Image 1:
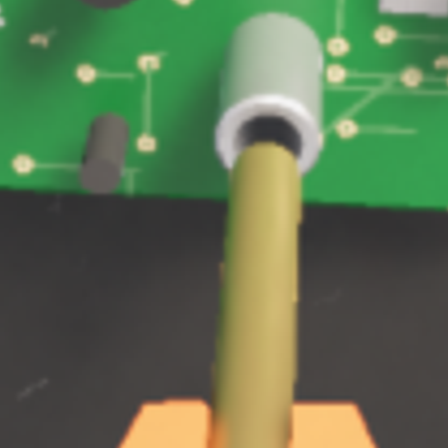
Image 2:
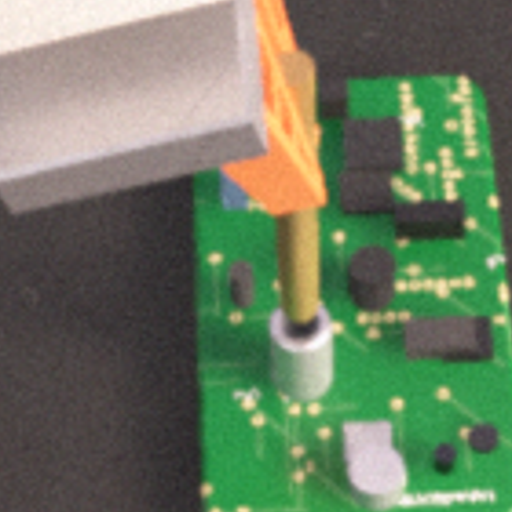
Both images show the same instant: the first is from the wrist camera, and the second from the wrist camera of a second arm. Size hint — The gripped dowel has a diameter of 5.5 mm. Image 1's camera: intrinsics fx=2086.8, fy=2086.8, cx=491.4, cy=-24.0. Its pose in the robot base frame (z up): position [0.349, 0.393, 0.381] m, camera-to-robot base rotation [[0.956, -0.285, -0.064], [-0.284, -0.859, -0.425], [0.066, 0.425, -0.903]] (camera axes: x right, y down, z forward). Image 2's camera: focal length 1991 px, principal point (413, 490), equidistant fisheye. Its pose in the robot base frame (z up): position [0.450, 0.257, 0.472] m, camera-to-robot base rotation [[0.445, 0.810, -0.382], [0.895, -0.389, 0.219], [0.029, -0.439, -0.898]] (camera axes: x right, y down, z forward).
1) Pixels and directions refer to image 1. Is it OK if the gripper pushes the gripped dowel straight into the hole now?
Yes. It's lined up and straight, so push it straight in.
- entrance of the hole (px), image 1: (268, 144)
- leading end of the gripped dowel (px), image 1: (265, 173)
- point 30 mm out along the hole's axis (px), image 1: (254, 361)
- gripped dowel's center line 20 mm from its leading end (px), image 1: (257, 317)
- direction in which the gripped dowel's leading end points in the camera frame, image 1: [-0.07, -0.43, 0.90]
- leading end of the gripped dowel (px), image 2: (299, 304)
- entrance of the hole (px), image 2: (299, 322)
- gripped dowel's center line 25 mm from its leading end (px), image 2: (295, 204)
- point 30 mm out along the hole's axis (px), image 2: (295, 203)
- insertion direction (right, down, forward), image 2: [-0.03, 0.44, 0.90]
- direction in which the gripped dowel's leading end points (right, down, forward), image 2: [-0.03, 0.44, 0.90]
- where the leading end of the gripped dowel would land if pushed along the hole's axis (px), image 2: (300, 322)
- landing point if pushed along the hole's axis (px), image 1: (267, 143)
